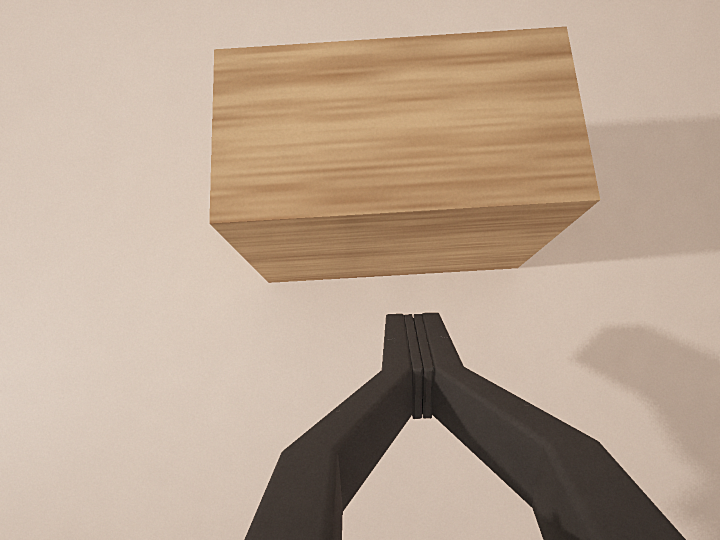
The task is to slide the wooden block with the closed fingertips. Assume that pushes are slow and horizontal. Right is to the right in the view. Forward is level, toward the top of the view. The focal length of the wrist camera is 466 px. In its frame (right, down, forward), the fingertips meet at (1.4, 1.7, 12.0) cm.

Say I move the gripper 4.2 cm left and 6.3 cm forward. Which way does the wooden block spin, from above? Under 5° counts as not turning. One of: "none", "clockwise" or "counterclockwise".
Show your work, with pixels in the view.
The push goes from (412, 336) to (263, 121).
In the view, it goes mostly up.
The center of mass is at (391, 177). Projected to the push's height, it's at (393, 149).
The push's line passes left of the center of mass.
Pushing up, left of the center of mass, turns it clockwise.
Answer: clockwise
